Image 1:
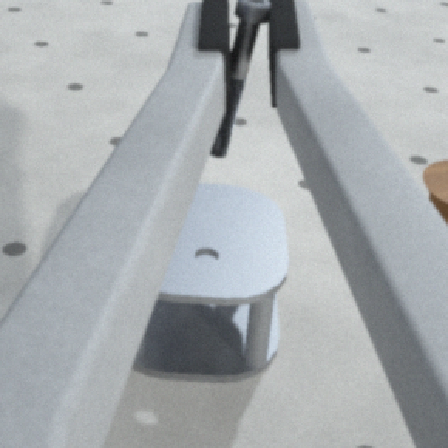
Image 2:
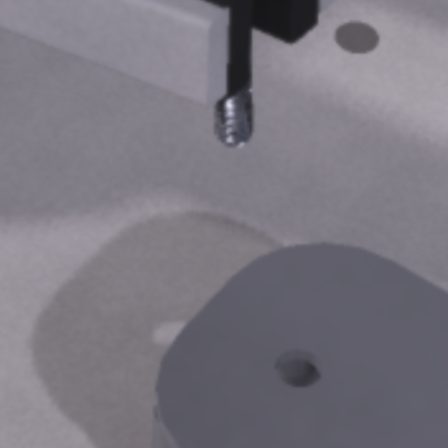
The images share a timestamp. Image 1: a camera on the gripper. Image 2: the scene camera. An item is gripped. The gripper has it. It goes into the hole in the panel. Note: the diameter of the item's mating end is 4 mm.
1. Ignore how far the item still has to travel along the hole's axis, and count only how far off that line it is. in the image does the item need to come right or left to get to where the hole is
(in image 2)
right

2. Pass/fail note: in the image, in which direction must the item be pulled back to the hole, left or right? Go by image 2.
Right

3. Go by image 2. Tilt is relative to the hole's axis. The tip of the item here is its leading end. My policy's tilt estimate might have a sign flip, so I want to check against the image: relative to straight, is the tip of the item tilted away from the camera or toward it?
The tip is tilted away from the camera.

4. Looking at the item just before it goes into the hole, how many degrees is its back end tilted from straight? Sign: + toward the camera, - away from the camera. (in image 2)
+7°

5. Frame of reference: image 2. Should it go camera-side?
Yes.

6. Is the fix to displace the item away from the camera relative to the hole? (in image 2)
No

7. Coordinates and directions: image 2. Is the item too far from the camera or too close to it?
Too far from the camera, by 5.7 mm.
